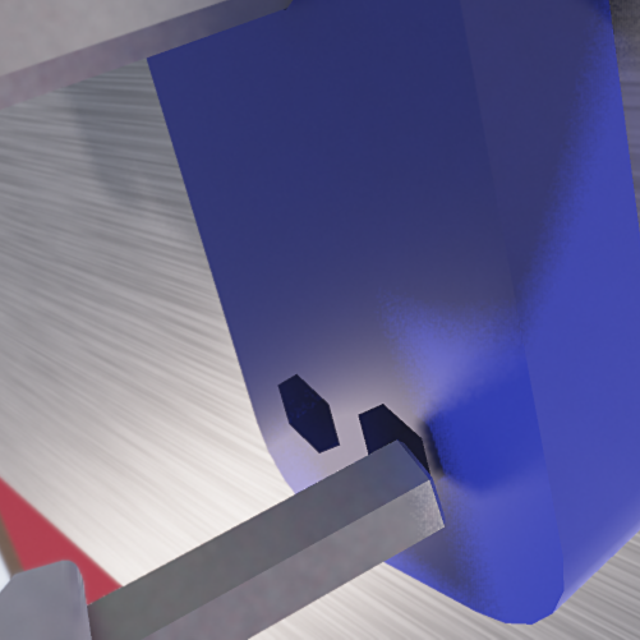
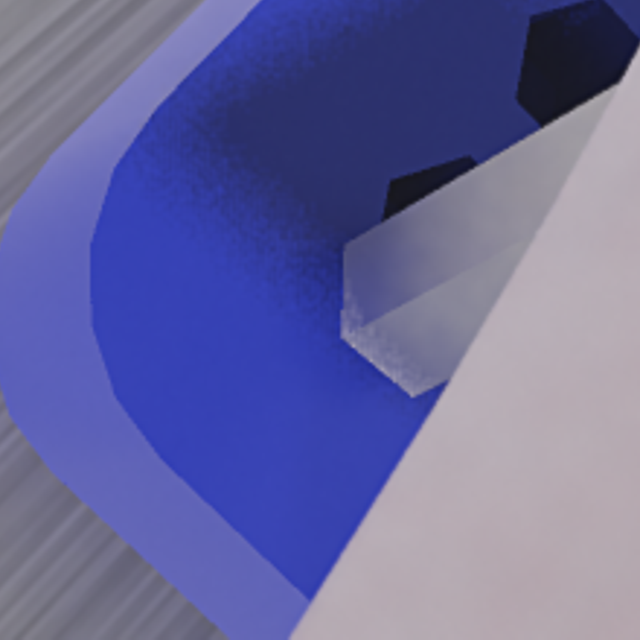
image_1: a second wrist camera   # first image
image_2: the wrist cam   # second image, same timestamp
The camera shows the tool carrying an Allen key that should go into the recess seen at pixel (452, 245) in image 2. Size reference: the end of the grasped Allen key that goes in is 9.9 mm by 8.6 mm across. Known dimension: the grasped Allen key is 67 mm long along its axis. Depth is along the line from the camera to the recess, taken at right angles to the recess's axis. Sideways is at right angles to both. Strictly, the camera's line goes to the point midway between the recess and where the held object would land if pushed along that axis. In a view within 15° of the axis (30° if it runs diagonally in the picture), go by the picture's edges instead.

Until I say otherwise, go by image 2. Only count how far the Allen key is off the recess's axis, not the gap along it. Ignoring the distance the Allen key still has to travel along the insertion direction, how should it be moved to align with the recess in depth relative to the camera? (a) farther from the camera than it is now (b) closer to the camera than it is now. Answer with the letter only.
a
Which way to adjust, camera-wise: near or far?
Far.
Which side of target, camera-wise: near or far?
Near.
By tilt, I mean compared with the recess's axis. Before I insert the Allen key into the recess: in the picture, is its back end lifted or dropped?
Lifted
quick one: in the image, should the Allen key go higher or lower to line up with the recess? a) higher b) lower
a
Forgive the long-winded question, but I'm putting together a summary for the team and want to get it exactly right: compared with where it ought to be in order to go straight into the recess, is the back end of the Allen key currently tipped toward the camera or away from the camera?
Away
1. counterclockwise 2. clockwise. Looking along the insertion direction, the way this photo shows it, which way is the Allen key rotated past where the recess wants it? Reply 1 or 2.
1
